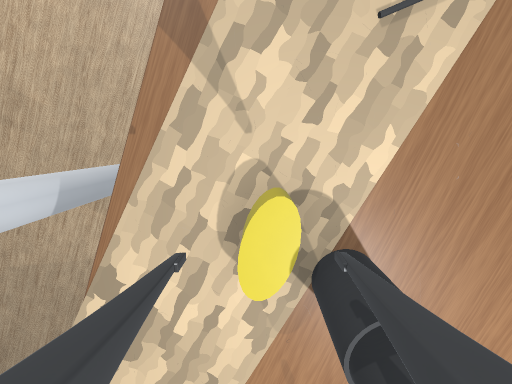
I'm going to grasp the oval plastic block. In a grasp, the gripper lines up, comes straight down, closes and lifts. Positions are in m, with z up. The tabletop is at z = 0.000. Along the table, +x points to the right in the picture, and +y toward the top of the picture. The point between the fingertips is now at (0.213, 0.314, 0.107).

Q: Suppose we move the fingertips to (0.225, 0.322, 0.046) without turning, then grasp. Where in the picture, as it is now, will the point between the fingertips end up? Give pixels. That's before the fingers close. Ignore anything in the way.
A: (274, 212)

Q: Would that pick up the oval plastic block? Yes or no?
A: No

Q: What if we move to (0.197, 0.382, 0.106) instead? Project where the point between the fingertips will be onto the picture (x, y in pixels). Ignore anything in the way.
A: (232, 139)

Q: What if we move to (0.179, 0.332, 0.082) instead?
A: (211, 214)

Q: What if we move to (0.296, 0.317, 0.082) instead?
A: (378, 234)

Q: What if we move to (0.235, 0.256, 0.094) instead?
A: (292, 323)

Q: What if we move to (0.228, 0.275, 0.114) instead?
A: (285, 319)

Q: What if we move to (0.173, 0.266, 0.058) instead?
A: (213, 281)

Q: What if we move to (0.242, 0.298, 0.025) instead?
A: (290, 231)

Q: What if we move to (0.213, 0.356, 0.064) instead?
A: (259, 176)
